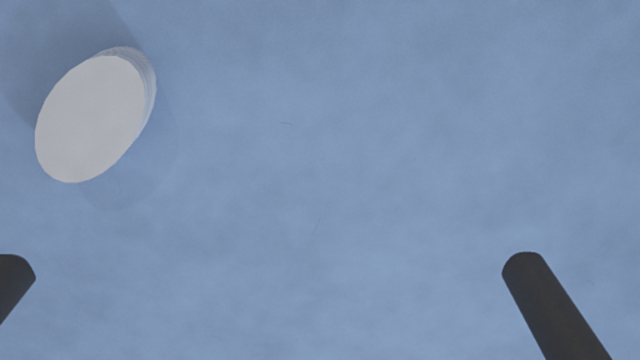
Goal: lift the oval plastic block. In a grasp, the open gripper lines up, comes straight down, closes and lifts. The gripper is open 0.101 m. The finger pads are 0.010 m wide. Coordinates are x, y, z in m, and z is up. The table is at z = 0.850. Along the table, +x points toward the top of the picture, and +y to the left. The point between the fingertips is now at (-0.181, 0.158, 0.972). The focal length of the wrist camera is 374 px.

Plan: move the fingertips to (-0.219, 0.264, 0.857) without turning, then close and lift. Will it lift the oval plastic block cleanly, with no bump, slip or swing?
No

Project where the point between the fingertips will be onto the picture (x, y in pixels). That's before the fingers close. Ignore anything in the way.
(96, 153)

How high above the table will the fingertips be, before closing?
0.007 m

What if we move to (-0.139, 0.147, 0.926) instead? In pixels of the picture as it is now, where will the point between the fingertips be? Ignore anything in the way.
(316, 13)

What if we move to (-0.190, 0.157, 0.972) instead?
(275, 291)

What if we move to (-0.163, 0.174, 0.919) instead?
(229, 93)
